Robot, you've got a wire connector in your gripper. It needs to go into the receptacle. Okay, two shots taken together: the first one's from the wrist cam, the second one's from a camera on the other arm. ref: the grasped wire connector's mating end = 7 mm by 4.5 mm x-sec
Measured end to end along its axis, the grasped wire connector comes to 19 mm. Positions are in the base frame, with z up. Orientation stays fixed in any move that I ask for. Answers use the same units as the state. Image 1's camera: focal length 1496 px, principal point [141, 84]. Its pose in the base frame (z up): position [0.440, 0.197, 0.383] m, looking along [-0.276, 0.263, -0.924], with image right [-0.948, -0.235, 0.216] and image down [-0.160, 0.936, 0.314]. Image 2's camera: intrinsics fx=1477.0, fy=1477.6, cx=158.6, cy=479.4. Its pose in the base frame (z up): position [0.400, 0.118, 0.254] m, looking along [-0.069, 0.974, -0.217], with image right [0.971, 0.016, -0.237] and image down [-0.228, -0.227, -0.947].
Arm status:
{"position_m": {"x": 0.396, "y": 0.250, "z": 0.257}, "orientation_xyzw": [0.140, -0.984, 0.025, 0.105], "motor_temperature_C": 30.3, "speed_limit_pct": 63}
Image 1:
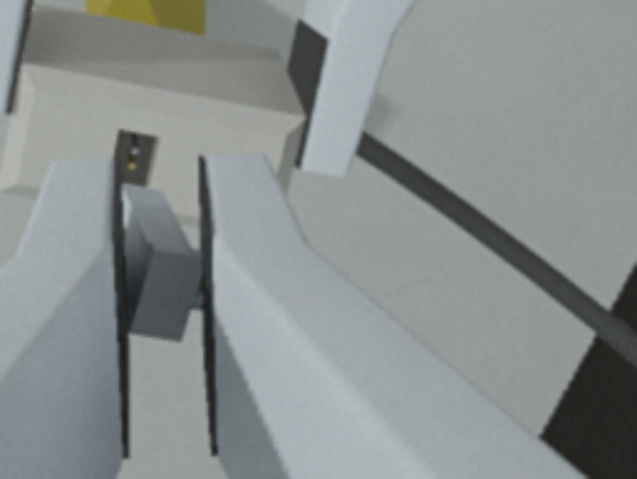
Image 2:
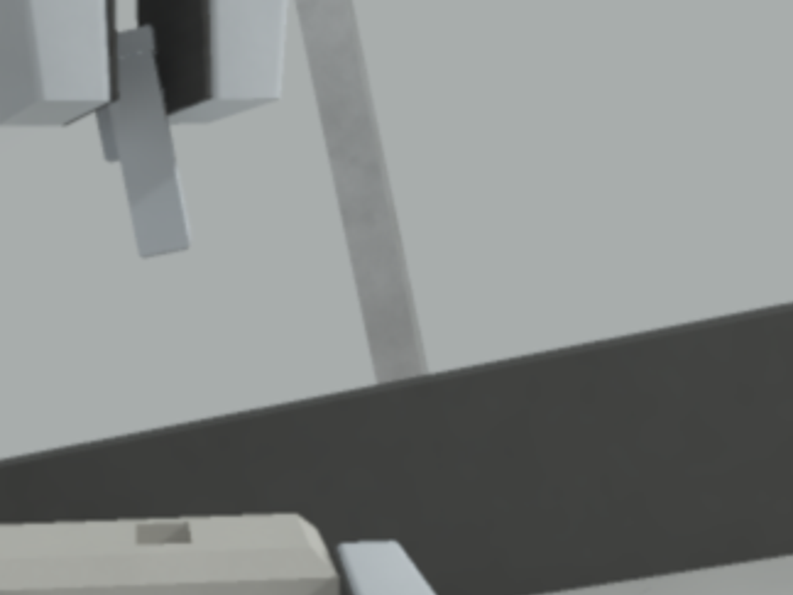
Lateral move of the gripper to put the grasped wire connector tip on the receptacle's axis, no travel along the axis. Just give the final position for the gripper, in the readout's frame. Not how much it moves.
{"x": 0.395, "y": 0.253, "z": 0.257}
